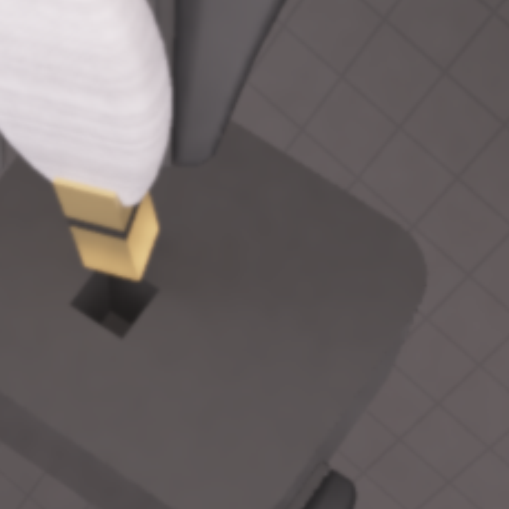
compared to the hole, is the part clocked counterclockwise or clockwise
counterclockwise
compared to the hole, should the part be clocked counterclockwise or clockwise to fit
clockwise
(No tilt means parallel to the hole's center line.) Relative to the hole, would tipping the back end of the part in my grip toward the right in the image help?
Yes
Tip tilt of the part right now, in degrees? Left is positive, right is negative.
-7°
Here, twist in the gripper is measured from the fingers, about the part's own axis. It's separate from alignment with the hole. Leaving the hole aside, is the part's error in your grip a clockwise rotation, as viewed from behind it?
Yes
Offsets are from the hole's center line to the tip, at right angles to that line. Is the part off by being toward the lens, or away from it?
Away from the lens, 3.4 mm.
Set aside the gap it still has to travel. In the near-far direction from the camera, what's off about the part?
It's too far from the camera.
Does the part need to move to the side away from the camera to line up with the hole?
No
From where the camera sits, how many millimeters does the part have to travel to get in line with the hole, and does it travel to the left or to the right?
0.8 mm, to the left
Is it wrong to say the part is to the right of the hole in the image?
No
